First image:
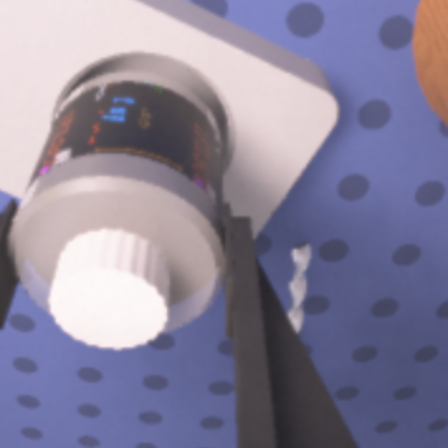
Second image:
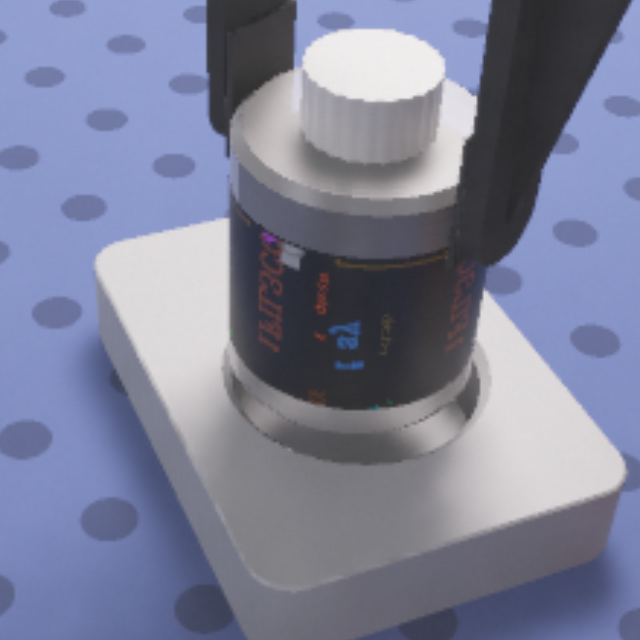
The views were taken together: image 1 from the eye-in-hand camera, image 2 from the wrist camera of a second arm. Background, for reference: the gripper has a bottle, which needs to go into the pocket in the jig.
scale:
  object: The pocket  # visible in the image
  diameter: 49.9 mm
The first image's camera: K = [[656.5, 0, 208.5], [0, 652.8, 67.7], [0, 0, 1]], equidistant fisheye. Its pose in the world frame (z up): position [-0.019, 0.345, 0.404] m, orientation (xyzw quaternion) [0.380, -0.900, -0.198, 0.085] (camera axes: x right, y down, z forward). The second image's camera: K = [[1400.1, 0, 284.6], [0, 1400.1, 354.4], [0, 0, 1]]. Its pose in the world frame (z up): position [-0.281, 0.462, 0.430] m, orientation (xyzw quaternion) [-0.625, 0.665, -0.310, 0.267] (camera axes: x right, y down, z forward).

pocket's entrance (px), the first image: [142, 137]
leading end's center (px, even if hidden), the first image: [136, 144]
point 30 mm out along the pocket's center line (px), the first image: [132, 198]
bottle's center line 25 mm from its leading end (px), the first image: [127, 195]
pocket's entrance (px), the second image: [356, 367]
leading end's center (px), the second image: [349, 355]
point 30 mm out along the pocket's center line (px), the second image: [367, 248]
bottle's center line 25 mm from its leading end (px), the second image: [357, 255]
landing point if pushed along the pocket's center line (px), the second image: [348, 365]
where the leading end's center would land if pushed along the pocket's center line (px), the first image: [137, 139]
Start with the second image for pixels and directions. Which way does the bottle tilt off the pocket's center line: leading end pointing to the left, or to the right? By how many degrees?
0 deg
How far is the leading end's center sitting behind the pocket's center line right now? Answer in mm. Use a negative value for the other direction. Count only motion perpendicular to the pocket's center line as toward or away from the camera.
0
